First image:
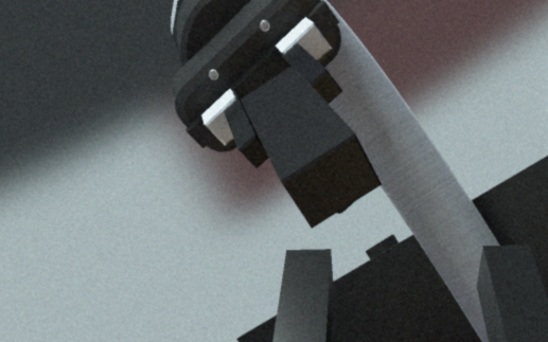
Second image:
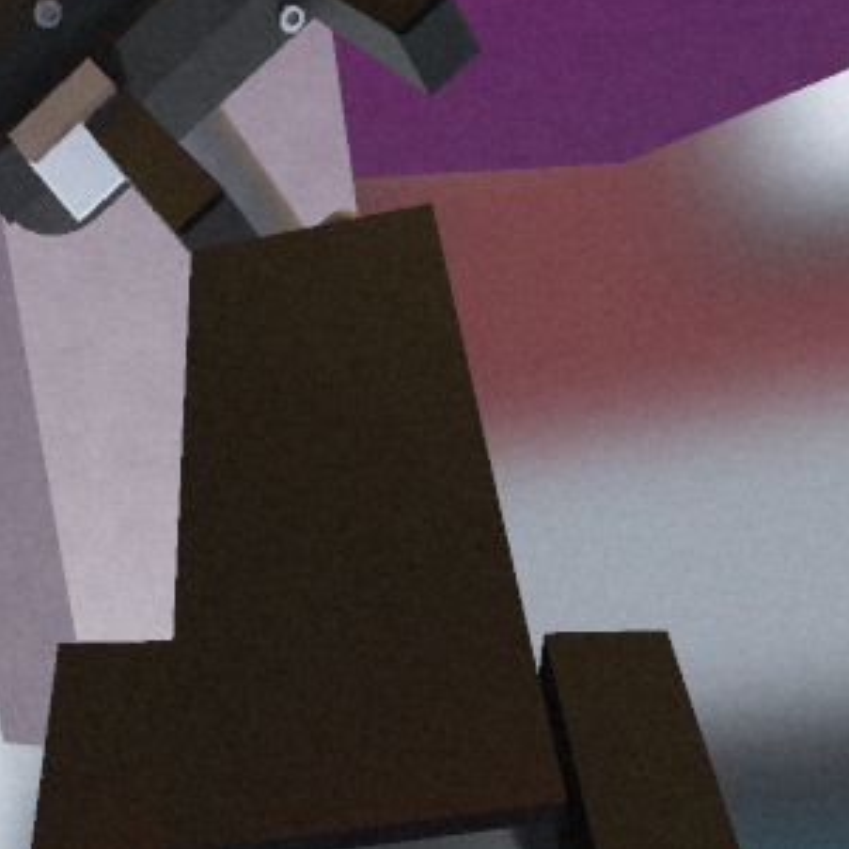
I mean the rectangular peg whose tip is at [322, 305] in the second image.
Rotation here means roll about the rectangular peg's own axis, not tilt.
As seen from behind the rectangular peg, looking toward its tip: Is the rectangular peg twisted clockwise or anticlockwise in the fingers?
anticlockwise
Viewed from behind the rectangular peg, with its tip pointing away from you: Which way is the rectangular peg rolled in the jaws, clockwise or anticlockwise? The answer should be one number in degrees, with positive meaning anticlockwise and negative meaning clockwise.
10
